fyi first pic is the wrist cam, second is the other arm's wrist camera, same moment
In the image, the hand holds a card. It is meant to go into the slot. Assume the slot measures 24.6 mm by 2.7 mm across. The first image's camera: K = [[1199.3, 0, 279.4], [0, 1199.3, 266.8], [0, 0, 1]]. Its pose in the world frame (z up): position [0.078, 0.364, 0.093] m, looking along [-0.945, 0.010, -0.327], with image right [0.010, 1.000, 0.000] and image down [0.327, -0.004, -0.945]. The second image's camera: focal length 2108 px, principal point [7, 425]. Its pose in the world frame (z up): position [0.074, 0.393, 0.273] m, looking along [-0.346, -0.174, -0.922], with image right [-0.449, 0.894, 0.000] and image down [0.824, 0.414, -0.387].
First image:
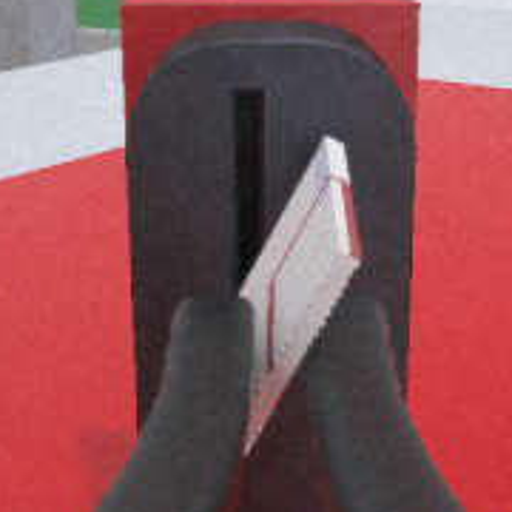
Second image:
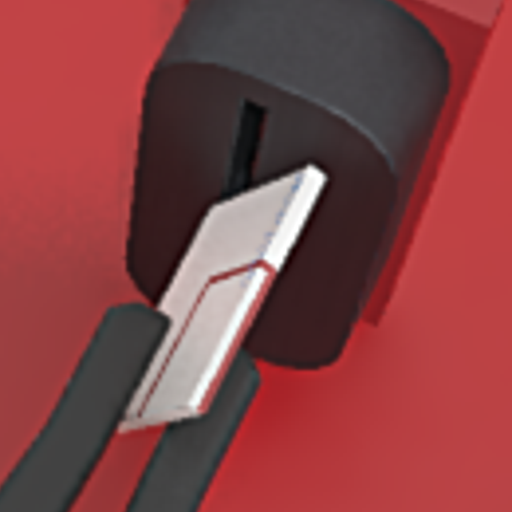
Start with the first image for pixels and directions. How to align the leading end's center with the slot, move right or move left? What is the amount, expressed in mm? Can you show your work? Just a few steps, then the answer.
Leading end at [283, 232], slot at [248, 204]
Gap along the axis ≈ 0.9 mm
Pushed straight in, it lands at [283, 229]
Its miss has a component of 35.1 px right
Scale that way ≈ 9.02 px/mm
Offset = 35.1 / 9.02 = 3.9 mm
=> left, 3.9 mm

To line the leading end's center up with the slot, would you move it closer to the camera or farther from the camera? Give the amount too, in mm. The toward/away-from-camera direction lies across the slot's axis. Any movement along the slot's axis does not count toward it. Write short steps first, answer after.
The first image: leading end at [283, 232], slot at [248, 204]
The second image: leading end at [266, 192], slot at [242, 160]
Let g be the gap along the axis, d the offset away from the first image's camera, and s the offset to the right in the first image
s ≈ 3.9 mm
In the first image it looks 2.9 mm out along the axis: 0.28 g + 0.96 d - 0.05 s = 2.9
In the second image it looks 2.0 mm out along the axis: 0.87 g + 0.49 d - 0.07 s = 2.0
Solving: g = 1.0 mm, d = 2.9 mm
=> closer, 2.9 mm

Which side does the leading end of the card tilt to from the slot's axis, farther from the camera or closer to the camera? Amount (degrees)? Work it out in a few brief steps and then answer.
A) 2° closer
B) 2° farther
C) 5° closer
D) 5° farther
If it were straight, the card would be seen about 17° from end-on
It's seen about 22° from end-on
Its tail end leans 22 - 17 = 5° farther from the camera, so its leading end points closer to the camera
=> C

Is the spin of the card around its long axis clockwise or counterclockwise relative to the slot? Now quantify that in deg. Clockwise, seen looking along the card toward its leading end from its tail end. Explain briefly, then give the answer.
Across its leading end, its midline runs from [274, 228] to [291, 236]
Matched to the slot, that would run from [273, 232] to [292, 232]
So it's rolled about 27° clockwise
=> clockwise, 27°

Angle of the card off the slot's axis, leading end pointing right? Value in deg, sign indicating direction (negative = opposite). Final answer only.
1

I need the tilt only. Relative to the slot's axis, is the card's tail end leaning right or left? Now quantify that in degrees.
left, 1°

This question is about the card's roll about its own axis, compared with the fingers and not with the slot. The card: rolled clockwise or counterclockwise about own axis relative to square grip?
clockwise

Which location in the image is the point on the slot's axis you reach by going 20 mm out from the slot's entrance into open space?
[244, 262]

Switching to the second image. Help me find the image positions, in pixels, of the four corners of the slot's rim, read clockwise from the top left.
[242, 100], [264, 109], [242, 215], [222, 206]

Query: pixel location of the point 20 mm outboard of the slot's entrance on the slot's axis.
[170, 297]

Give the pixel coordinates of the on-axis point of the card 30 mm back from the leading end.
[155, 405]

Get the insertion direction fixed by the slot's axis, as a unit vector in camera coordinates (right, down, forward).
[0.45, -0.82, 0.35]

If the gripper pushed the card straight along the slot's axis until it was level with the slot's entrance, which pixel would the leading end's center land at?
[269, 185]

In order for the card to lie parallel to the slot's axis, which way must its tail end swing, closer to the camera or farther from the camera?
closer
